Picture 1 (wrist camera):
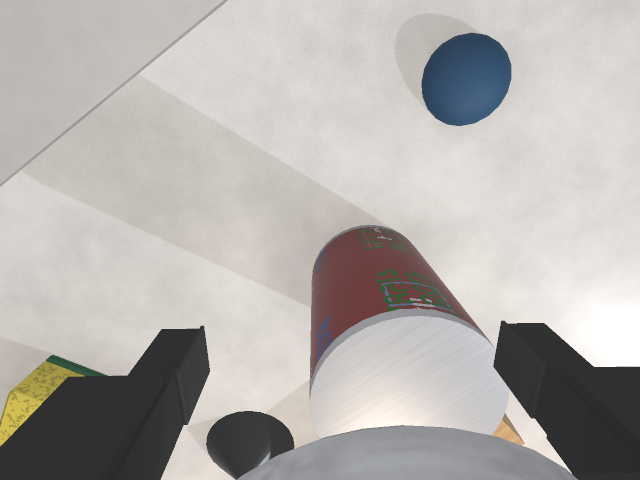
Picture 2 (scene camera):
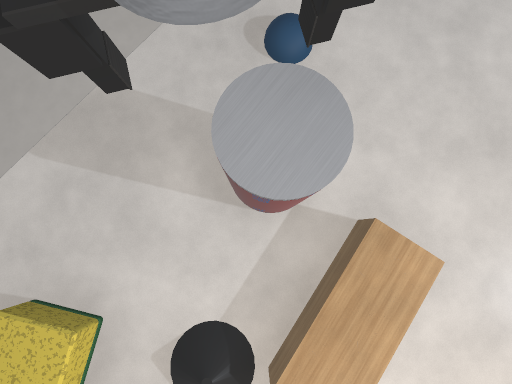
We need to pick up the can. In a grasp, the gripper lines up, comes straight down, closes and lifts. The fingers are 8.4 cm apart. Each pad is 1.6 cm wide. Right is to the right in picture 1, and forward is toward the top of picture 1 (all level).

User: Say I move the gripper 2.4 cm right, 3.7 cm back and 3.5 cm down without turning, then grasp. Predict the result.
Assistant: It's held firmly, and lifts cleanly.

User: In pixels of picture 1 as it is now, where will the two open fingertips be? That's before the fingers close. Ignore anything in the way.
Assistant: (298, 373) and (499, 369)

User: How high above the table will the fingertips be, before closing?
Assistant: 9.3 cm

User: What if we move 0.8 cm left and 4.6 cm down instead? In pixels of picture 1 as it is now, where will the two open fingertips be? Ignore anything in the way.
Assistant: (221, 280) and (424, 277)

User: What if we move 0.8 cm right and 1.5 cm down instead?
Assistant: (245, 320) and (498, 316)

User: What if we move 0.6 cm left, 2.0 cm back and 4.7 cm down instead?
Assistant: (228, 322) and (421, 319)

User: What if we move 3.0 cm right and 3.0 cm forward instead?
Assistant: (311, 249) and (628, 244)
